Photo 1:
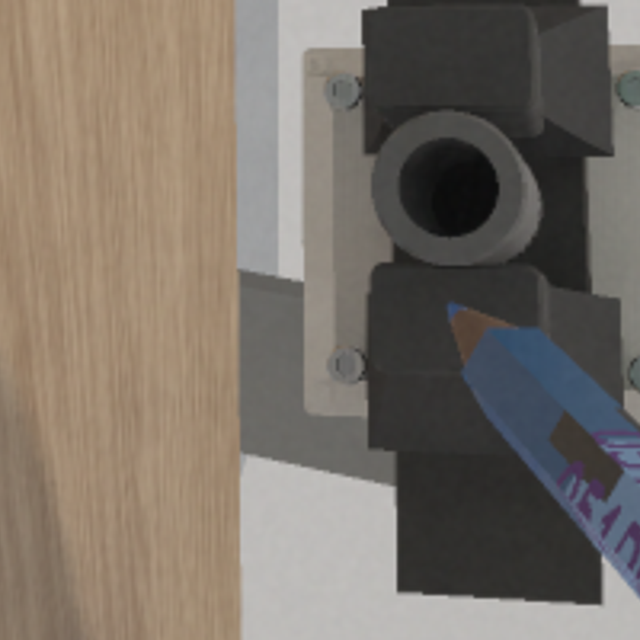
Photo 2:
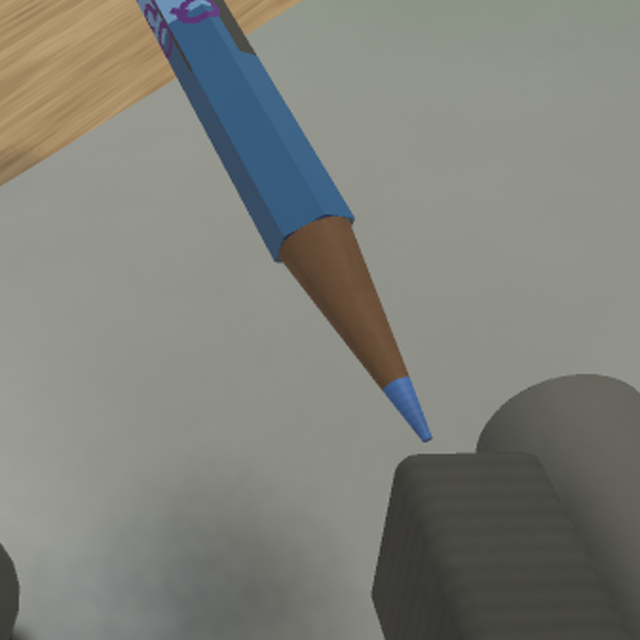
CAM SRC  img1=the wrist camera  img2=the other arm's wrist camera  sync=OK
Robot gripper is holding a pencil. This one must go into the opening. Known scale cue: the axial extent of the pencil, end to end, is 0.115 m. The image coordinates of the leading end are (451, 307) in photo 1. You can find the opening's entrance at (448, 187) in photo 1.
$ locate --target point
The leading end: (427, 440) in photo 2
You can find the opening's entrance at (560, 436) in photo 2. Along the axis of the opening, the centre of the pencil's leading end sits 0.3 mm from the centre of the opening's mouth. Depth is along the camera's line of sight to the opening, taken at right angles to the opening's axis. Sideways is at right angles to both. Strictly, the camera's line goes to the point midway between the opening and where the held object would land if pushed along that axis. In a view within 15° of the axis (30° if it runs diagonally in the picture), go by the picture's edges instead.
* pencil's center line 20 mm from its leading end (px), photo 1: (517, 377)
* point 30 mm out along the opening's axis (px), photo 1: (419, 170)
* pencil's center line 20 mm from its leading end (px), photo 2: (307, 227)
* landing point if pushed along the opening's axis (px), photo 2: (429, 442)
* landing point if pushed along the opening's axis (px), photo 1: (451, 307)
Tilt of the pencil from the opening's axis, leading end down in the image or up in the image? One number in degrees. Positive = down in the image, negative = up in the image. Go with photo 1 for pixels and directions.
-14.5
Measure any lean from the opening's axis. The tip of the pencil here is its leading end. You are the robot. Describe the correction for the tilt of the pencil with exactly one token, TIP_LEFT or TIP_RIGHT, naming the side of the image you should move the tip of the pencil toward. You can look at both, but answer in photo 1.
TIP_RIGHT
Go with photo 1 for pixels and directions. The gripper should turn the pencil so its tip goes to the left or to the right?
So the tip goes to the right.
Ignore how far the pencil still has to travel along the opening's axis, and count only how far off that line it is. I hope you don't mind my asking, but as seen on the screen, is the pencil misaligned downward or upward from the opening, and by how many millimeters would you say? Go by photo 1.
Downward, 10 mm
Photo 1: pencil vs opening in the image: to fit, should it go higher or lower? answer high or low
high
